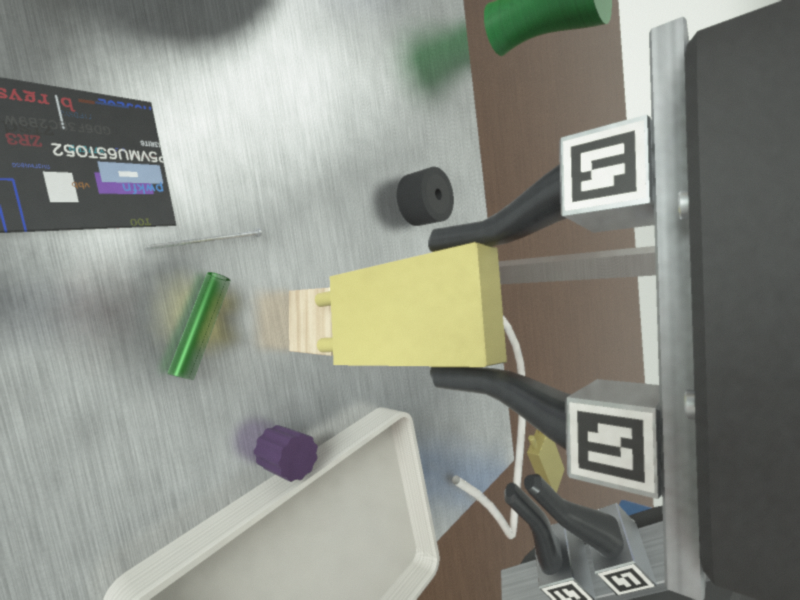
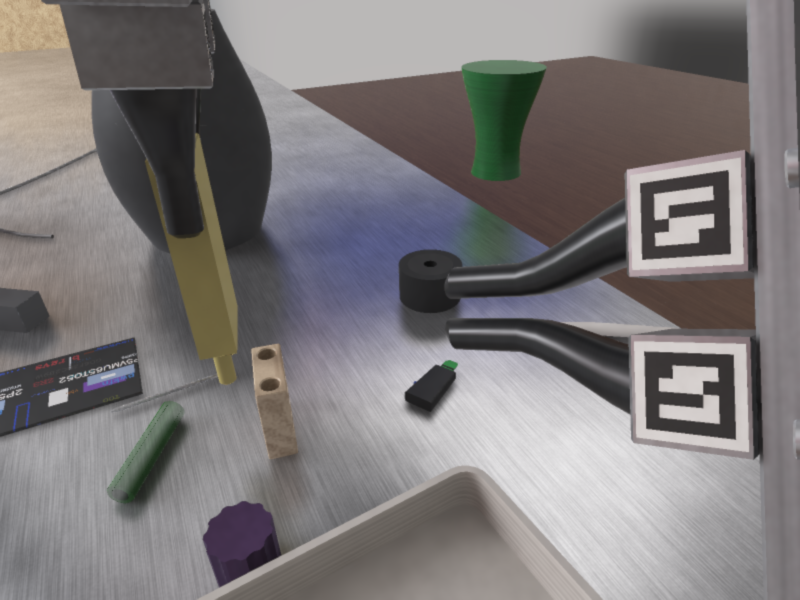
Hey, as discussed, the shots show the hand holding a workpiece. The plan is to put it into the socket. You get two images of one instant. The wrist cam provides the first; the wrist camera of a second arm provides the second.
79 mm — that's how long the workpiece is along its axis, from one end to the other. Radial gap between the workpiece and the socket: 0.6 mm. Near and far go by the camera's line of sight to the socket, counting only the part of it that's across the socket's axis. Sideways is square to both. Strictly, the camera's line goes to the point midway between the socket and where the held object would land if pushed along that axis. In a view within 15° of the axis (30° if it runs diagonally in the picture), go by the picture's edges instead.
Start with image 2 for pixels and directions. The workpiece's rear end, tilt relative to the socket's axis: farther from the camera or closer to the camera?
Farther

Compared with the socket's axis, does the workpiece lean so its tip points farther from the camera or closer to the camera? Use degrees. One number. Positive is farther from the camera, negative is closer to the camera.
-4.5

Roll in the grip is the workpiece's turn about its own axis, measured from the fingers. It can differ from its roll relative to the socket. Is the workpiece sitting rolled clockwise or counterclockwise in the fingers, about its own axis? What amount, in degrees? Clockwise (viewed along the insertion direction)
Clockwise, 0.8°

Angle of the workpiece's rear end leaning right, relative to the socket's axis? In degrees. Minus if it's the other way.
-0.2

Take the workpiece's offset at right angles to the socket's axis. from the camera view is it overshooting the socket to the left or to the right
to the left

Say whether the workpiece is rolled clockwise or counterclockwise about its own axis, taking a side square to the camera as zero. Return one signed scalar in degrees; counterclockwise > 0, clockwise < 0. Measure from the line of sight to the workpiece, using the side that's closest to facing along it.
-8.1

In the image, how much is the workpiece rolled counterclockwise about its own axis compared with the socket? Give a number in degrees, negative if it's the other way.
-0.9

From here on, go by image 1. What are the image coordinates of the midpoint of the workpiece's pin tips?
[320, 322]

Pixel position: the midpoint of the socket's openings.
[339, 321]

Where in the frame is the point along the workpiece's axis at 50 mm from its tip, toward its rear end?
[413, 312]

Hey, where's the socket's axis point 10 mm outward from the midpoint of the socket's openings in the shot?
[354, 321]

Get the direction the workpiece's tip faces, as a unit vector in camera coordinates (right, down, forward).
[-0.73, 0.10, 0.68]

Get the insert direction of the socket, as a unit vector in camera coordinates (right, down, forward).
[-0.74, 0.03, 0.67]

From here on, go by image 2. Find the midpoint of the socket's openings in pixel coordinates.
[268, 368]

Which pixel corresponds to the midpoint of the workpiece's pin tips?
[228, 366]

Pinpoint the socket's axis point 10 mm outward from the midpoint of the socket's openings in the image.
[264, 346]

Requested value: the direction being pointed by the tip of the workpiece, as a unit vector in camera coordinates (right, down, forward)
[0.05, 0.88, 0.47]

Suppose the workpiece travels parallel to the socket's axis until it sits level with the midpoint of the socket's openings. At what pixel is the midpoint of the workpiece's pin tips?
[231, 375]

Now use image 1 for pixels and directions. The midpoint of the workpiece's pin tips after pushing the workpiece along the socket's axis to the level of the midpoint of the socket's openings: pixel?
[314, 322]
